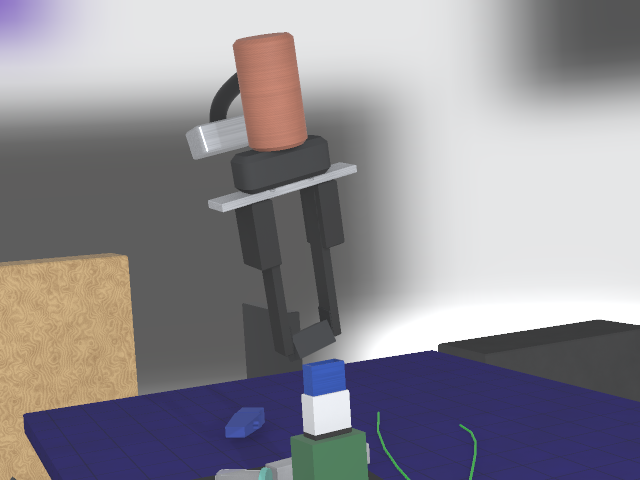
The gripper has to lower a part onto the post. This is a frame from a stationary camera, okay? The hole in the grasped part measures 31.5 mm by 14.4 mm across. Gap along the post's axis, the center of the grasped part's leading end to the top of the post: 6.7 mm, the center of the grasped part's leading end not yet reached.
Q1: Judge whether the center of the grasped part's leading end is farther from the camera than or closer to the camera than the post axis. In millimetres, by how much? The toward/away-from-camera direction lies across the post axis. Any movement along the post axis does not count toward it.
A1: Can't tell exactly from this view: somewhere between 1.0 mm closer and 16.0 mm farther. I'd look again from closer, or from another side.
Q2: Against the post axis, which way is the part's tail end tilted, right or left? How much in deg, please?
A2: Left, 20°
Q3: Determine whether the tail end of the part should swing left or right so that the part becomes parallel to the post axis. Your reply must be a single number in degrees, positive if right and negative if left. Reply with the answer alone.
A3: 20
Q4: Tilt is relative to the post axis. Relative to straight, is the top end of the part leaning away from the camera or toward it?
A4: It leans 5 degrees away from the camera.
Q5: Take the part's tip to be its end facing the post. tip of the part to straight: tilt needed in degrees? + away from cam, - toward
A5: +5°
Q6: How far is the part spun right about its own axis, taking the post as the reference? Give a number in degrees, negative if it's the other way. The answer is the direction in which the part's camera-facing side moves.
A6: -1
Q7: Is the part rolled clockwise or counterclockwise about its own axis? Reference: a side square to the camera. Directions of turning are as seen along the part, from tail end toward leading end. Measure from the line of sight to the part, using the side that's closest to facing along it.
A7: Counterclockwise
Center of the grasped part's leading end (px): (313, 351)
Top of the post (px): (323, 362)
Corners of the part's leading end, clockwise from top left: (290, 362), (325, 344), (336, 341), (300, 359)
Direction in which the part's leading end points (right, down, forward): [0.40, 0.91, -0.03]
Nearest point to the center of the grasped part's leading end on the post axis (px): (322, 353)
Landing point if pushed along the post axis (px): (313, 360)
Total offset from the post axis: 13.9 mm
